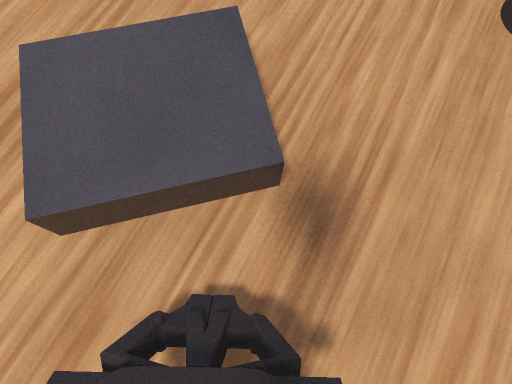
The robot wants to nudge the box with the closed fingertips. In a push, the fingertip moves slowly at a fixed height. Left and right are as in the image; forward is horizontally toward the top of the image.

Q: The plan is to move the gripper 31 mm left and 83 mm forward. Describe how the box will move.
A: It slides along with almost no turn.

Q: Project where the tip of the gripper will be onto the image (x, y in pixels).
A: (162, 142)

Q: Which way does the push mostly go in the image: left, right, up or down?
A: up

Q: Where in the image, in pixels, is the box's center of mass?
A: (152, 116)
